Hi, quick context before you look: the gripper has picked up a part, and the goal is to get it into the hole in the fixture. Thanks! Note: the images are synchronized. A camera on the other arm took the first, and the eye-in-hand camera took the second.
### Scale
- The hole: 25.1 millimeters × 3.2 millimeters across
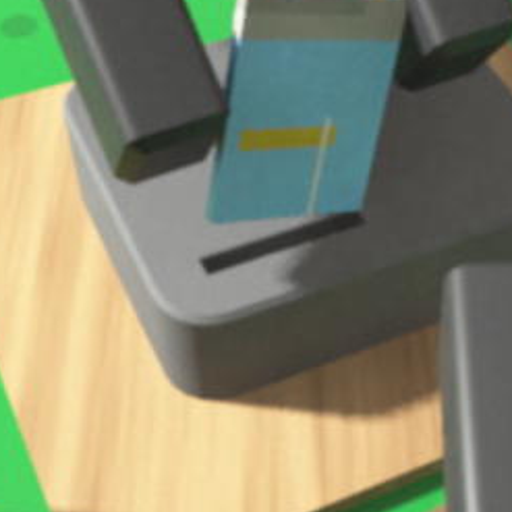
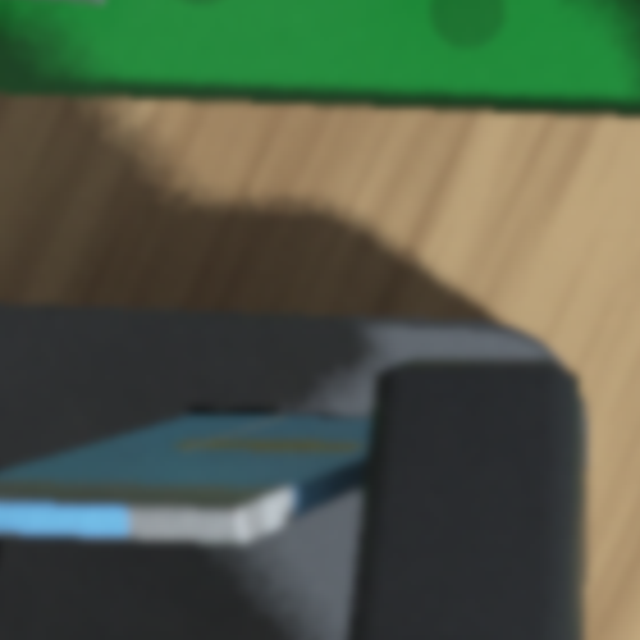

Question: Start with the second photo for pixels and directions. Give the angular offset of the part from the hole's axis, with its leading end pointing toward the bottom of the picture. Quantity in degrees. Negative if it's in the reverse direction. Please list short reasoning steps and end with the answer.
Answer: Leading end at (321,429)
30 mm back along its center line: (91,512)
If it were straight, that would be at (221,414)
The difference has a component of 98.4 px toward the bottom of the picture
At about 15.98 px/mm, that's 98.4 / 15.98 = 6.2 mm
Its back end leans asin(6.2 / 30) = 12° that way, so its leading end points toward the top of the picture
Answer: -12

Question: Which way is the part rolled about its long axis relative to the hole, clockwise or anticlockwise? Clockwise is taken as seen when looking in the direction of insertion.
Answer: Anticlockwise

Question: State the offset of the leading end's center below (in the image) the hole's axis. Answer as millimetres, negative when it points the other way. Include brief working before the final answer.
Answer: Leading end at (321,429), hole at (335,431)
Gap along the axis ≈ 5.4 mm
Pushed straight in, it lands at (335,431)
Its miss has a component of 0.0 px toward the top of the picture
Scale that way ≈ 11.78 px/mm
Offset = 0.0 / 11.78 = 0.0 mm
Answer: 0.0

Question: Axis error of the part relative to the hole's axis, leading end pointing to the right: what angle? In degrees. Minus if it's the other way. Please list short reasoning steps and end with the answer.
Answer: Leading end at (321,429)
30 mm back along its center line: (91,512)
If it were straight, that would be at (221,414)
The difference has a component of 140.1 px to the left
At about 15.98 px/mm, that's 140.1 / 15.98 = 8.8 mm
Its back end leans asin(8.8 / 30) = 17° that way, so its leading end points to the right
Answer: 17
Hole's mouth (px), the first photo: (285,240)
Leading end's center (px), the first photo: (285,214)
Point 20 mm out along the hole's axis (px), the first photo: (284,136)
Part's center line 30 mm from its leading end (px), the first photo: (325,6)
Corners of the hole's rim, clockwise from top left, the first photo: (200,258), (357,208), (366,222), (208,274)
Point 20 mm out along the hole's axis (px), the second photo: (280,423)
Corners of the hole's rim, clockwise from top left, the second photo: (188,407), (483,418), (482,455), (187,444)
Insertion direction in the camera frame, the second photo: [0.00, 0.01, 1.00]
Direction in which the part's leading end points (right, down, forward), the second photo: [0.29, -0.19, 0.94]
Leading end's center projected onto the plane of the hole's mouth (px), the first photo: (285,240)
